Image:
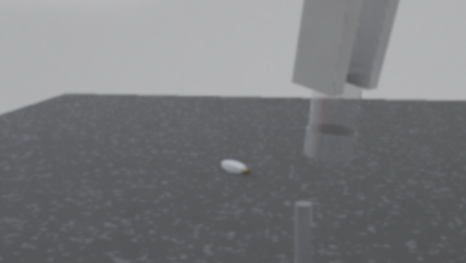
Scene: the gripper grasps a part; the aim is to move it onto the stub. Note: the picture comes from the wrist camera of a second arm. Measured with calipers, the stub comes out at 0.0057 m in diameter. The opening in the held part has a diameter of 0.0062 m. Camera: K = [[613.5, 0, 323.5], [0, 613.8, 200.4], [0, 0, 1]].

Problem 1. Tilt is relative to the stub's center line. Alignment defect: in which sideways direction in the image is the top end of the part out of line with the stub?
Right
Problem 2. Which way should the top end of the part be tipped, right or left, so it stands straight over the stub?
It should be tipped left.
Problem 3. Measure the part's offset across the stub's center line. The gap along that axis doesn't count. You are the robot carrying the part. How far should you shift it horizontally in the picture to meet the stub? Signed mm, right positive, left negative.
-8.0 mm
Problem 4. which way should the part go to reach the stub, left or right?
left
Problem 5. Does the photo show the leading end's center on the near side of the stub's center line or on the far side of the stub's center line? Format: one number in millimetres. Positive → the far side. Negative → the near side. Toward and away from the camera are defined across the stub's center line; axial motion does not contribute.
-4.9
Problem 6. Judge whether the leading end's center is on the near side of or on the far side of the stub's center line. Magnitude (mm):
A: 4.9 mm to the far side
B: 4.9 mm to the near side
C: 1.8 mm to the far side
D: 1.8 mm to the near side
B
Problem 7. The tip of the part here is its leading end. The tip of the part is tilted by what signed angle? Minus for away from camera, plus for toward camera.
-4°
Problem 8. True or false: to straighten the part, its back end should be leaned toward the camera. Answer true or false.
false
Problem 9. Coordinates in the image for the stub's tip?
(303, 203)
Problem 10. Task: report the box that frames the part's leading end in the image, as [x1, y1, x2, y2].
[303, 148, 353, 163]
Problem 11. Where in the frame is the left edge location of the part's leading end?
(303, 152)
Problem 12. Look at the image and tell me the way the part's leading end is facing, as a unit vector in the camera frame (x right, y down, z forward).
[-0.12, 0.93, 0.35]
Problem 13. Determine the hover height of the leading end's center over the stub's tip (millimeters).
17.6
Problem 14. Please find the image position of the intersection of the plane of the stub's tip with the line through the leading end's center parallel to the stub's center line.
(327, 208)
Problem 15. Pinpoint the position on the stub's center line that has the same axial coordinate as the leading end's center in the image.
(304, 151)
